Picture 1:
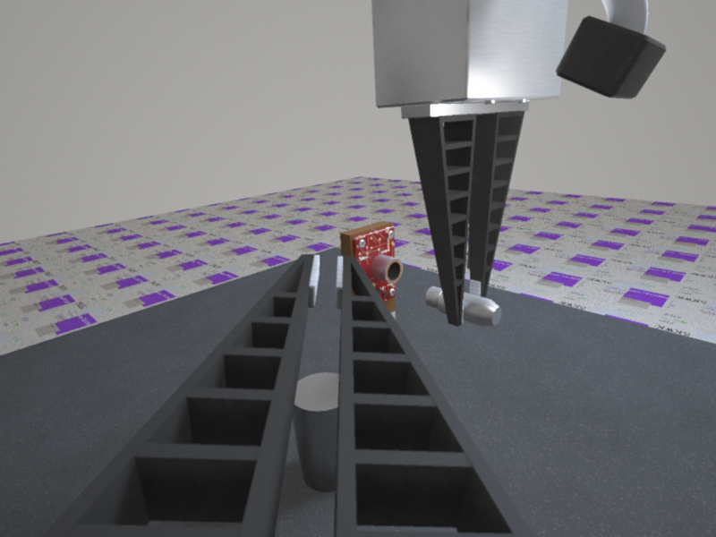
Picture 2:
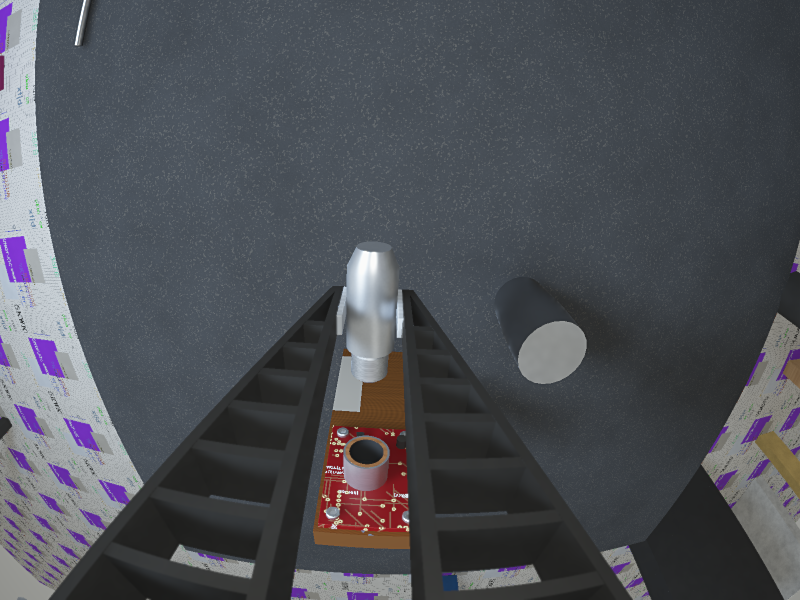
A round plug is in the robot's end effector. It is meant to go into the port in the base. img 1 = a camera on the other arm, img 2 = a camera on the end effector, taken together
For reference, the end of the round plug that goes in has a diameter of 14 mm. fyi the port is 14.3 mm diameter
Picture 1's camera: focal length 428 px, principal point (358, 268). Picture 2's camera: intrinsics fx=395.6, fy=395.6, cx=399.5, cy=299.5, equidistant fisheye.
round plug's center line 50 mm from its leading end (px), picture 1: (494, 315)
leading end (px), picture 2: (369, 375)
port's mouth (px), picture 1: (394, 271)
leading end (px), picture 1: (428, 295)
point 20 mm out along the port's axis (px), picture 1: (415, 277)
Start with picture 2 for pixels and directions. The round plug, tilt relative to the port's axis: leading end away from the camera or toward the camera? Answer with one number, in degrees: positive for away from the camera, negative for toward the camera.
+1
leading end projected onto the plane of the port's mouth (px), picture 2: (366, 434)
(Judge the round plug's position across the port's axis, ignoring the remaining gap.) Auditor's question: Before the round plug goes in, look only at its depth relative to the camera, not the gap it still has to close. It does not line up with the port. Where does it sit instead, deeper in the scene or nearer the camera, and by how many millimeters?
Deeper in the scene, 10.6 mm
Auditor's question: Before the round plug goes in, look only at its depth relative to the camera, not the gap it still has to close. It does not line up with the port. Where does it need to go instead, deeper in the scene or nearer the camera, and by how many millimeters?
Nearer the camera, 10.6 mm
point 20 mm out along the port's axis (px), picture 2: (367, 416)
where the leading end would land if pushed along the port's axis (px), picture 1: (394, 284)
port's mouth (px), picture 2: (366, 451)
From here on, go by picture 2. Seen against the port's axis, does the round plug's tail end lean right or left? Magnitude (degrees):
left, 1°
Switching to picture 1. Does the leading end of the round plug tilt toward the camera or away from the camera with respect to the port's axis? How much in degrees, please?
0°
